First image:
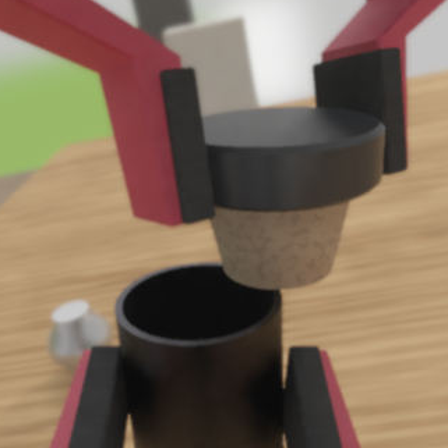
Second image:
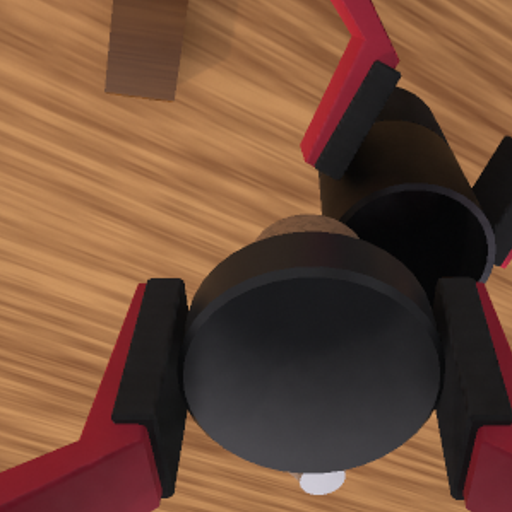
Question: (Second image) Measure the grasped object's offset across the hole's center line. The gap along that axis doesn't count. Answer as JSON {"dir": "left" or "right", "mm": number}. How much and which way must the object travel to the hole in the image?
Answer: {"dir": "right", "mm": 19.0}
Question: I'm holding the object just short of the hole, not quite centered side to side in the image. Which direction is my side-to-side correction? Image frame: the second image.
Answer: Rightward.
